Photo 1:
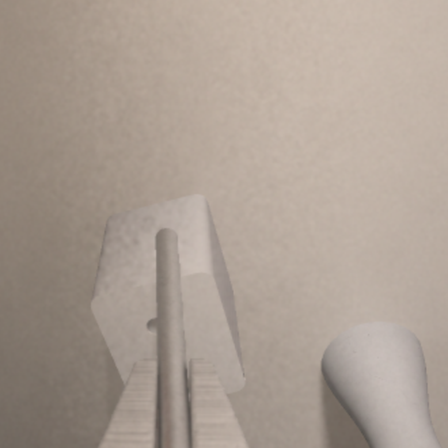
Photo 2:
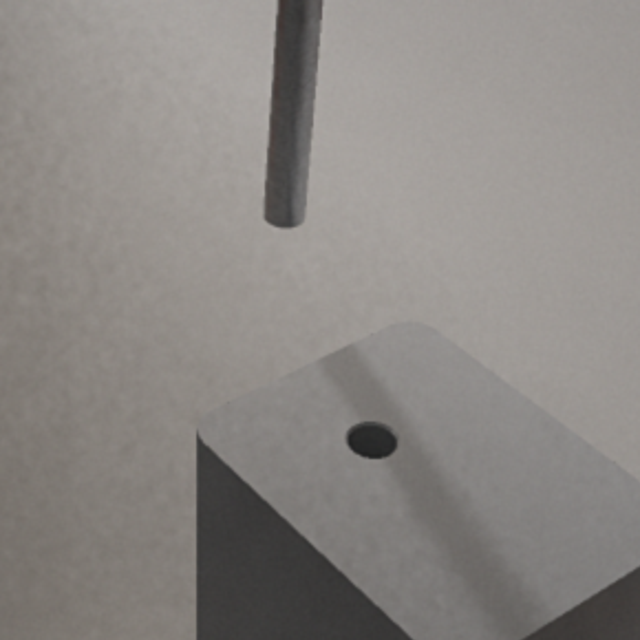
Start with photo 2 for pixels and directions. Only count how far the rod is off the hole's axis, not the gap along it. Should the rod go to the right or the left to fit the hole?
It should go to the right.
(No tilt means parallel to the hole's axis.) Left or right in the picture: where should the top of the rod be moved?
Left
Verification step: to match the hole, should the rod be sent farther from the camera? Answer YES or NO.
NO
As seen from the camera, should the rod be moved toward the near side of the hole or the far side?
near
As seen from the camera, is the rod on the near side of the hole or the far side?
far
